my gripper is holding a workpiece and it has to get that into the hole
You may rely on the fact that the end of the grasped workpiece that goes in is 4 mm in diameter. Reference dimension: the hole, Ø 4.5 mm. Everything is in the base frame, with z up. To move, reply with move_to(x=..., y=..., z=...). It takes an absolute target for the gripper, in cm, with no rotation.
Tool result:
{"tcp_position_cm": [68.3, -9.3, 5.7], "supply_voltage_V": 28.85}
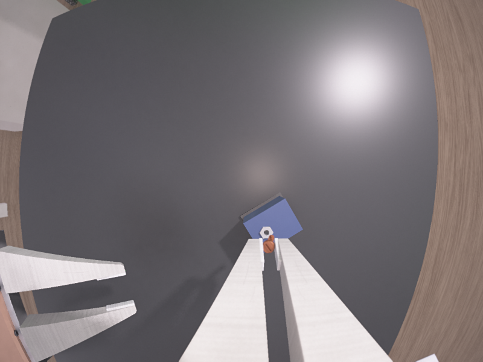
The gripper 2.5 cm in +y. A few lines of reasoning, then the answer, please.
Now at [68.3, -9.3, 5.7]
Move by [0.0, 2.5, 0.0]
x: 68.3 + 0.0 = 68.3
y: -9.3 + 2.5 = -6.8
z: 5.7 + 0.0 = 5.7
Final answer: move_to(x=68.3, y=-6.8, z=5.7)

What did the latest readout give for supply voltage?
28.85 V
